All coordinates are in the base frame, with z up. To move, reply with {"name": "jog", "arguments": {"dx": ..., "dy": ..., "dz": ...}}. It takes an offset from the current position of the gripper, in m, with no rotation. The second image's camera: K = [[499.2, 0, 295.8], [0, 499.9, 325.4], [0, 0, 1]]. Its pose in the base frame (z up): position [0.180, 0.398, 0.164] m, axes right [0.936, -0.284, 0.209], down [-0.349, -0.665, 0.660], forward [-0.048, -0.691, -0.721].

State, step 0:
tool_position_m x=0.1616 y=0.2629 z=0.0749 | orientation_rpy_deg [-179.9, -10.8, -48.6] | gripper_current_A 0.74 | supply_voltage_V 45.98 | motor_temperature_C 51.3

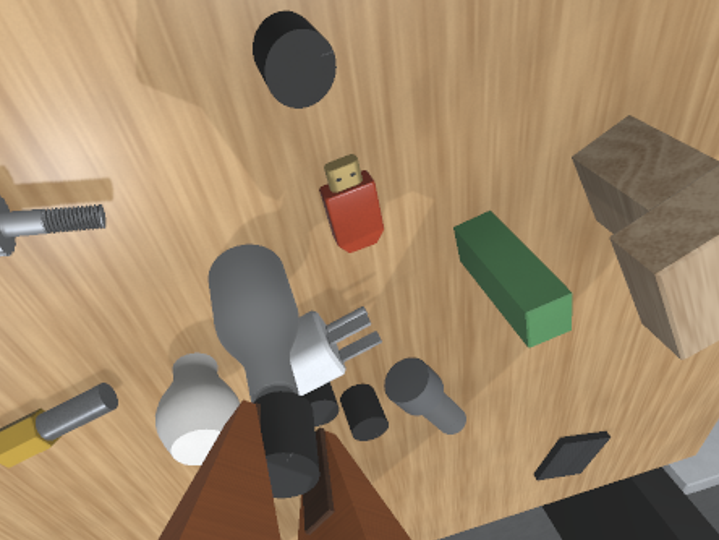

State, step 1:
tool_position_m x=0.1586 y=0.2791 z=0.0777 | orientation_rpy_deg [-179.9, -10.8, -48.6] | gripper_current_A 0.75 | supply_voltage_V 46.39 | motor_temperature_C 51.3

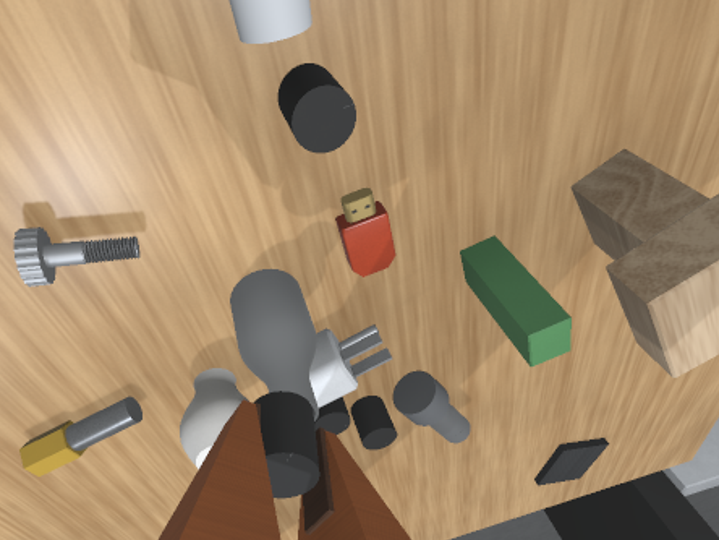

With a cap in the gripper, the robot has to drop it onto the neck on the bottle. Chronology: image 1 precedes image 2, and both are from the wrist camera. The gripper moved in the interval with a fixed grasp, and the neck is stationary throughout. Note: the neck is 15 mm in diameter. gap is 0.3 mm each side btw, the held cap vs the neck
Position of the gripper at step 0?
x=0.1616 y=0.2629 z=0.0749
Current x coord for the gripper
0.1586 m
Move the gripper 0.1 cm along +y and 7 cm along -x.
{"name": "jog", "arguments": {"dx": -0.0700, "dy": 0.0010, "dz": 0.0000}}
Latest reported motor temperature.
51.3 C
